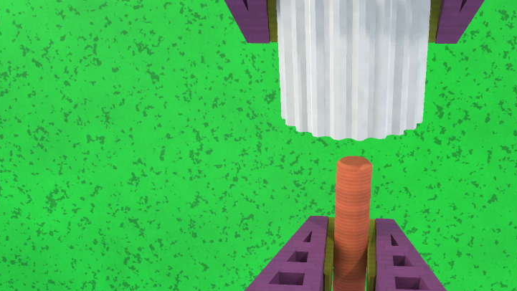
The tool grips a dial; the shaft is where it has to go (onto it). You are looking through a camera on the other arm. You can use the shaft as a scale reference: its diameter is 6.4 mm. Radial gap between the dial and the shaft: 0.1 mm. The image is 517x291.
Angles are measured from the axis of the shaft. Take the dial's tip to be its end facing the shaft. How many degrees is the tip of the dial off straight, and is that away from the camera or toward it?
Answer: 3°, away from the camera
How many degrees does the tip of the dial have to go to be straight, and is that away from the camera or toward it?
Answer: 3°, toward the camera
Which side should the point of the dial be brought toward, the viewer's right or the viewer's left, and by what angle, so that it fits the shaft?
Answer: The viewer's left, 2°
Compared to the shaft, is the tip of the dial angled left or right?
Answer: Right.
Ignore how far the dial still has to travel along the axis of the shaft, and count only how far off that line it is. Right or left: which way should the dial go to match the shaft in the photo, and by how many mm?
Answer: Right, 0.7 mm
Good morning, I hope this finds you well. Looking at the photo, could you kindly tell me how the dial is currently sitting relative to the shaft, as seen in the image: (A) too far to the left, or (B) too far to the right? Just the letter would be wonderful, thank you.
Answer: A
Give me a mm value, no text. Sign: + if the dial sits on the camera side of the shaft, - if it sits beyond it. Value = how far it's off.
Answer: 1.2
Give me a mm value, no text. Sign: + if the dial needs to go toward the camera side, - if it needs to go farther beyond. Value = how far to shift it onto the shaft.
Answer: -1.2
